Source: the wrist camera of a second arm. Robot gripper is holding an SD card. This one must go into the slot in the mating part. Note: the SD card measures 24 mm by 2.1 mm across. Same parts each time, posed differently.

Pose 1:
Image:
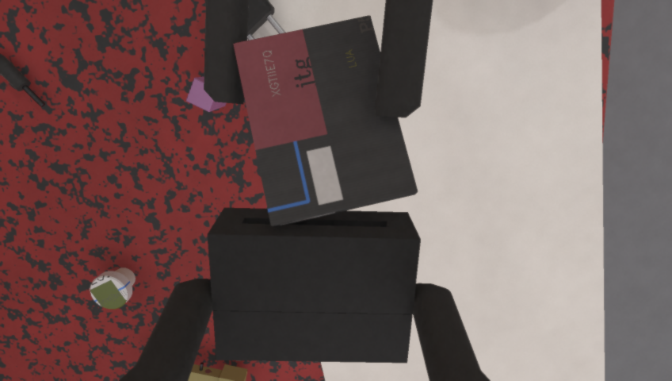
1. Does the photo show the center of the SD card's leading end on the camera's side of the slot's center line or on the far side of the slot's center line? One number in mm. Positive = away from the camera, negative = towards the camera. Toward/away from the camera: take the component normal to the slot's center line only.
-2.3
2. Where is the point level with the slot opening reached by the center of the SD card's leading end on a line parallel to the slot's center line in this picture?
(344, 228)

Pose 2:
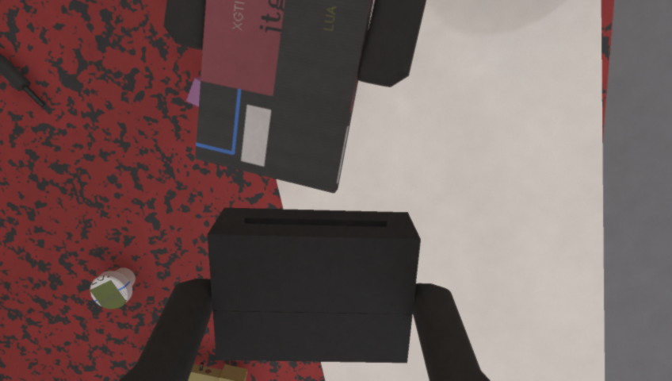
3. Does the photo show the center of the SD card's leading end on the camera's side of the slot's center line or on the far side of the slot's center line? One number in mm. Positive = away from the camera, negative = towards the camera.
0.8
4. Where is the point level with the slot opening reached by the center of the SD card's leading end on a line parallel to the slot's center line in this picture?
(266, 220)

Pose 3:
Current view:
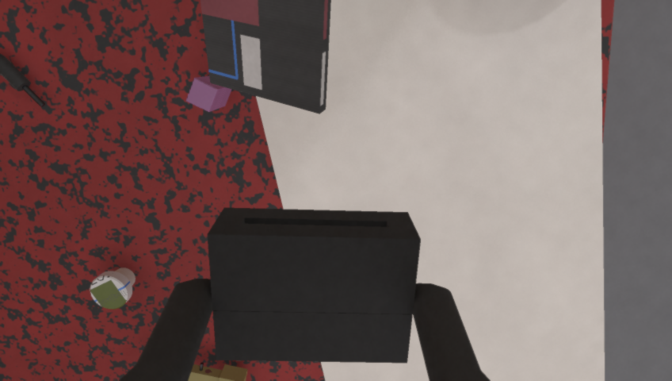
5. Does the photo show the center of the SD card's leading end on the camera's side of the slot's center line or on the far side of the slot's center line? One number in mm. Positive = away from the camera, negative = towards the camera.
14.8
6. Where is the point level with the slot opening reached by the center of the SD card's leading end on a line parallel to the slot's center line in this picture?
(267, 193)

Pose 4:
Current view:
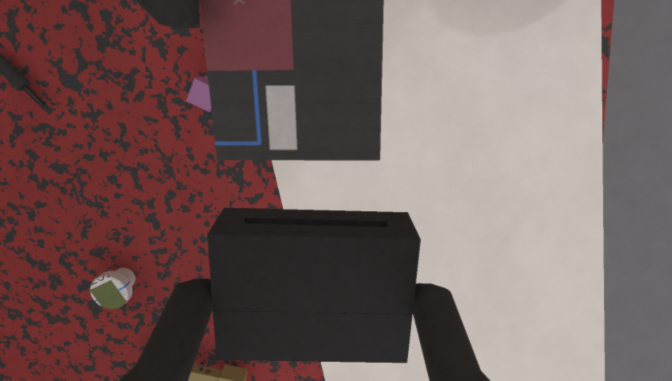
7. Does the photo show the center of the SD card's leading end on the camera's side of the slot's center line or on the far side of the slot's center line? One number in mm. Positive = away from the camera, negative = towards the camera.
-4.8
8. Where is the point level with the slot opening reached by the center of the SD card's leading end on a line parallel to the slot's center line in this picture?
(298, 234)
